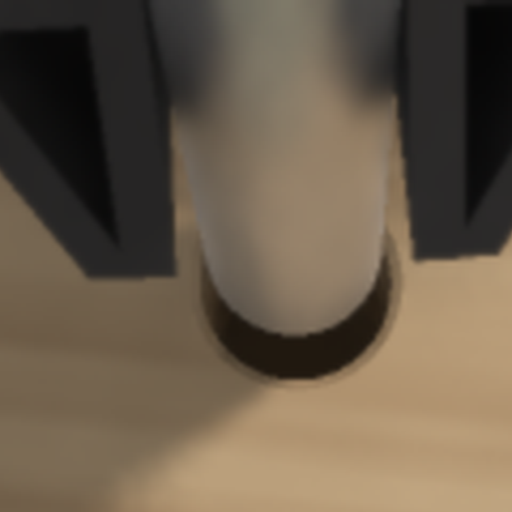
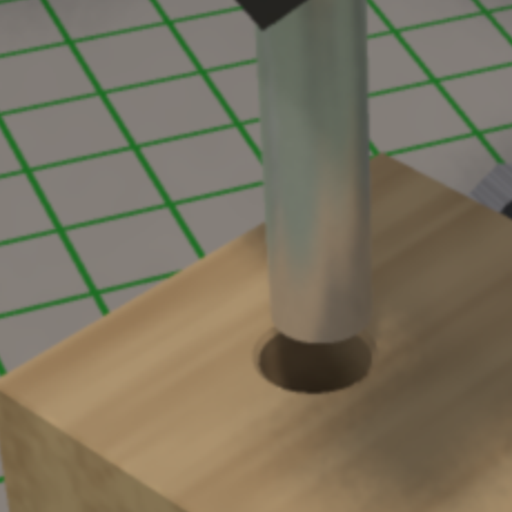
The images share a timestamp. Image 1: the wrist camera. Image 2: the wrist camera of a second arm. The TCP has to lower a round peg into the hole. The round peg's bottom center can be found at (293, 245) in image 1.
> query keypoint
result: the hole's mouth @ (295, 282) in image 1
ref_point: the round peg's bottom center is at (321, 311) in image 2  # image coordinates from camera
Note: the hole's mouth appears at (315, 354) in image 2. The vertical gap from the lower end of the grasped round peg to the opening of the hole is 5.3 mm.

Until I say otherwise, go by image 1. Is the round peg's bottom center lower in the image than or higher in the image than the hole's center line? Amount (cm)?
0.09 cm higher
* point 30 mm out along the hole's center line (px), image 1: (286, 156)
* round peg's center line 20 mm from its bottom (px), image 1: (287, 159)
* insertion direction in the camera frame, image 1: [-0.05, -0.06, 1.00]
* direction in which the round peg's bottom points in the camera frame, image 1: [-0.05, -0.06, 1.00]
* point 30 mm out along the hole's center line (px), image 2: (304, 75)
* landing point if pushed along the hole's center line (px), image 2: (323, 357)
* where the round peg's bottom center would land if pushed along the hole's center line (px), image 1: (294, 265)
